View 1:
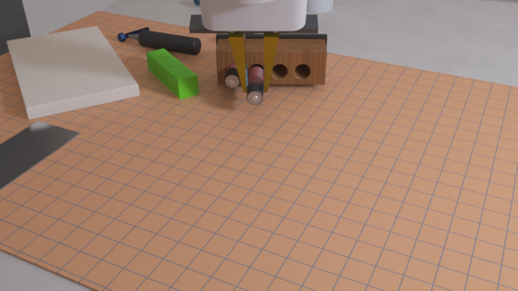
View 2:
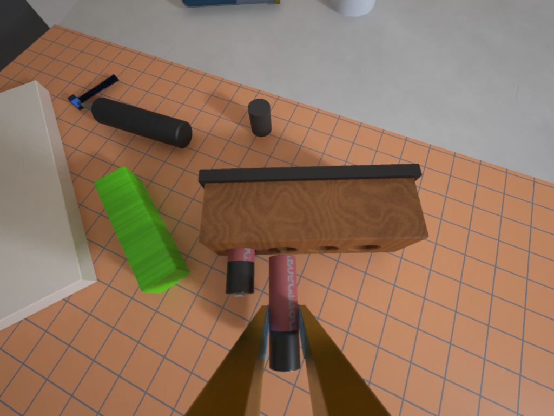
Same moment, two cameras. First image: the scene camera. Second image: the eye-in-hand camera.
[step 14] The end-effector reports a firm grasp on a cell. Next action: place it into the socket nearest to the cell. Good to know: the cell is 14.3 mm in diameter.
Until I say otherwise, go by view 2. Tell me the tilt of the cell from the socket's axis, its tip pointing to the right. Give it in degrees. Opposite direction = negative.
0

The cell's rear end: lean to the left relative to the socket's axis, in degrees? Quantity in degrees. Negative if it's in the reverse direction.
0
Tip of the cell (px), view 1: (256, 73)
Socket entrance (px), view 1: (256, 71)
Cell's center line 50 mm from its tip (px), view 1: (254, 97)
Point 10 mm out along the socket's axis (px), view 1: (256, 76)
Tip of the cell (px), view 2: (282, 256)
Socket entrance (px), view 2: (282, 250)
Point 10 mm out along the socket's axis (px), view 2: (282, 269)
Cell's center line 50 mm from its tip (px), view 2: (284, 367)
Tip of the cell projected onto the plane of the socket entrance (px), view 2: (282, 250)
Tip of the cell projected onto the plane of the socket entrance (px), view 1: (256, 71)
